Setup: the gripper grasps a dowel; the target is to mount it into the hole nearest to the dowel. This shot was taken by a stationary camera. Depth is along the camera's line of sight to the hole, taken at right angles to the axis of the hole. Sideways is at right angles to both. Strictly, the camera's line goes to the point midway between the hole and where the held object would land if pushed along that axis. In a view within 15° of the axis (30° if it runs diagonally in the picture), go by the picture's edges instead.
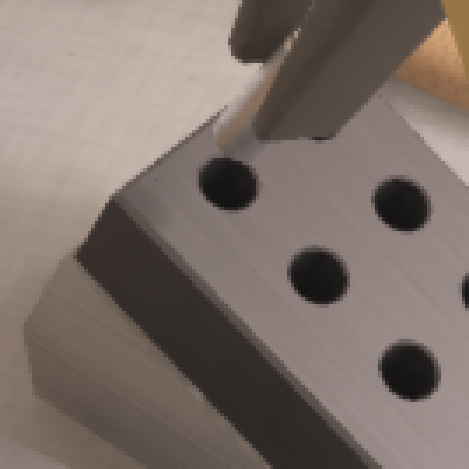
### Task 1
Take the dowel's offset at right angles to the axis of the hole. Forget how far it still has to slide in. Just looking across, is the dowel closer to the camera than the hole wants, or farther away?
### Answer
closer
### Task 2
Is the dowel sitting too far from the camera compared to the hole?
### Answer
No
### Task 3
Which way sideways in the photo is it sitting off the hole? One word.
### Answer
left
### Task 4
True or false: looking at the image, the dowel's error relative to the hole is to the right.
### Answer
False
